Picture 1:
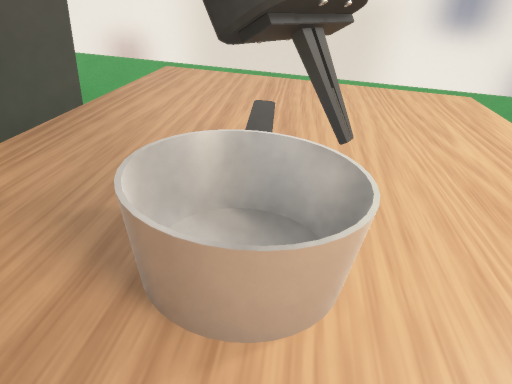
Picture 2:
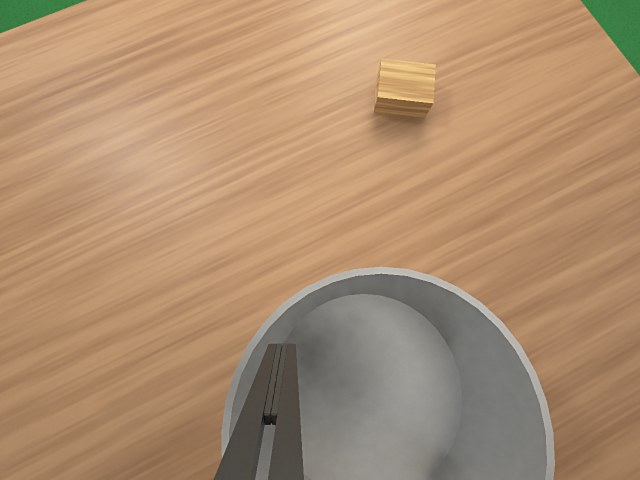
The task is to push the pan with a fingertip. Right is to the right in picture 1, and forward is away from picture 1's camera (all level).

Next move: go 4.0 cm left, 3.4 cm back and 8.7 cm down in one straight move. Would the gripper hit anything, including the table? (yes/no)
yes
